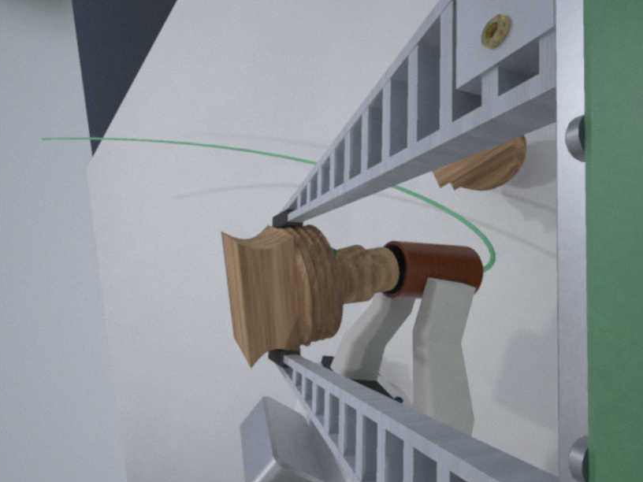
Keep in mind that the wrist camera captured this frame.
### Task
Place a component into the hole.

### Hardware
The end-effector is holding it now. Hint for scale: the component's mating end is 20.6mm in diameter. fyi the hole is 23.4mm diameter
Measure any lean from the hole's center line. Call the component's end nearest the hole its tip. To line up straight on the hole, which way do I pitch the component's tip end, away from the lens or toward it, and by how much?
Toward the lens, 2°
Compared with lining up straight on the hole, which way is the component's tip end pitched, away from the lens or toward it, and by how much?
Away from the lens, 2°
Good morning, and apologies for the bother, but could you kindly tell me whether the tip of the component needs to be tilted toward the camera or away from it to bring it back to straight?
Toward
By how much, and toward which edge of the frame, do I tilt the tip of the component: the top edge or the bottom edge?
12° toward the bottom edge
